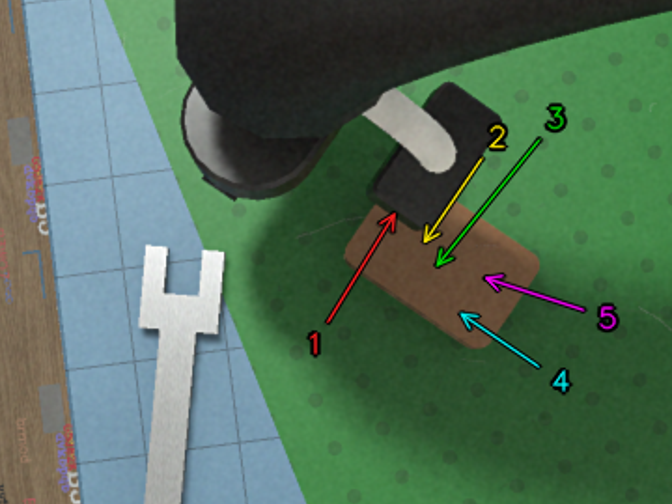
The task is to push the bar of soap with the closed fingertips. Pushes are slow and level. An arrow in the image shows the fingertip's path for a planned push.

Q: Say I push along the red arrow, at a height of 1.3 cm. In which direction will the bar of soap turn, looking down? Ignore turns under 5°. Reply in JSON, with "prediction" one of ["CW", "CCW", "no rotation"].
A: {"prediction": "CW"}
